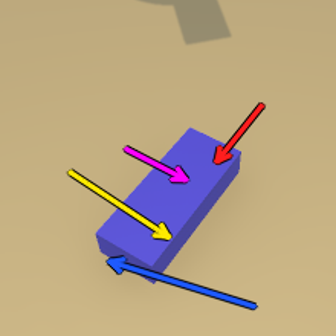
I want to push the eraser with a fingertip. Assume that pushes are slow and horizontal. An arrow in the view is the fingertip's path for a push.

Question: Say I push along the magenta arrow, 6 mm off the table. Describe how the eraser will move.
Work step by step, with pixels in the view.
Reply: The push goes from (126, 149) to (185, 179).
In the view, it goes mostly right.
The center of mass is at (173, 200).
The push's line passes above the center of mass.
Pushing right, above the center of mass, turns it clockwise.
Answer: It slides, and turns clockwise by about 25° (seen from above).
